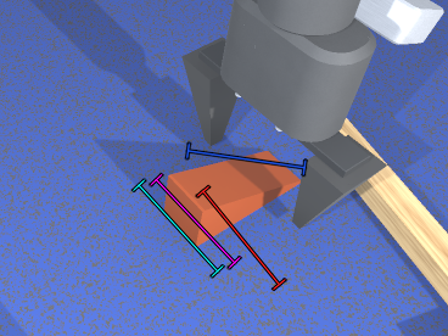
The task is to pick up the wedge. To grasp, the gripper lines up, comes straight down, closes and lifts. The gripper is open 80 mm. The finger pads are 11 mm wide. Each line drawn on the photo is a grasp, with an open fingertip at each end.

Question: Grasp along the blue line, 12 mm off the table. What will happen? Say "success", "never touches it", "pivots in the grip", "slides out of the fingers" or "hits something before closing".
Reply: slides out of the fingers
